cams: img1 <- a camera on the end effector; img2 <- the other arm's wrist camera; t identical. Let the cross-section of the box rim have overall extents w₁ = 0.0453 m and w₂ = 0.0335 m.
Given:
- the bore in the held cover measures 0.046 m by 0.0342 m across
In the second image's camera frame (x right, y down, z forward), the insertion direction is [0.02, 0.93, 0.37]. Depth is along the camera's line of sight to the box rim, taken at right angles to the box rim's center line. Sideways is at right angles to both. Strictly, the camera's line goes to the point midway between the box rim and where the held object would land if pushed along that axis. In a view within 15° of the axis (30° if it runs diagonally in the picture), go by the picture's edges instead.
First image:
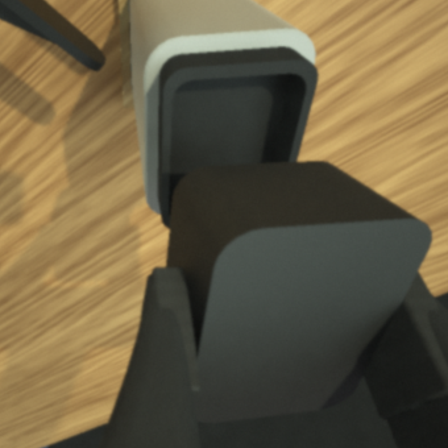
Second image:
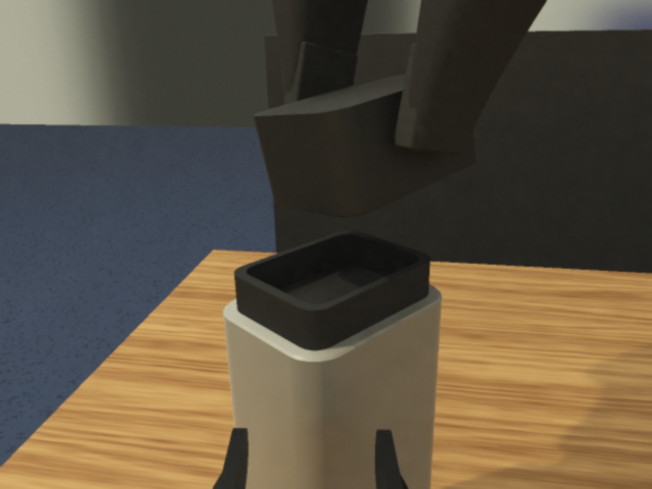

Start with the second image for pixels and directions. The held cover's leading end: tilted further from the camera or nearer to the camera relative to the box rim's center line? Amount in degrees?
nearer, 1.1°
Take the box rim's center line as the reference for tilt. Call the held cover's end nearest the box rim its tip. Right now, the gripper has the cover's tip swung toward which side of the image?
Right
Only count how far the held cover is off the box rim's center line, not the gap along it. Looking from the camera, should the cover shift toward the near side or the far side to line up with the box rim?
Near side
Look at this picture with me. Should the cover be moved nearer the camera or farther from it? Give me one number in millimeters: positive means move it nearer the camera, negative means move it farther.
+12.0 mm
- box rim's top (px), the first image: (229, 158)
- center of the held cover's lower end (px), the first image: (241, 259)
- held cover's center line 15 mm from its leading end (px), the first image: (272, 303)
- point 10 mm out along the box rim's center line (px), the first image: (240, 179)
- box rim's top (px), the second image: (334, 264)
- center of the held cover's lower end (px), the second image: (376, 181)
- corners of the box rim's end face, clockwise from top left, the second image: (226, 271), (349, 228), (438, 257), (313, 314)
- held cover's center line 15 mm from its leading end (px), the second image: (366, 126)
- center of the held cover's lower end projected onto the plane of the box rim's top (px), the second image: (375, 247)
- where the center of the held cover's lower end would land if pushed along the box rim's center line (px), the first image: (223, 211)
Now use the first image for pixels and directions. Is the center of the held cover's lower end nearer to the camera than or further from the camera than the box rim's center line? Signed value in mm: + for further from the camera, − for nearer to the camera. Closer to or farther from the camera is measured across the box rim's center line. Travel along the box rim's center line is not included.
15.1
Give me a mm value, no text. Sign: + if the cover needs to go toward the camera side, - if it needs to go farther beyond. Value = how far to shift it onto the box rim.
15.1
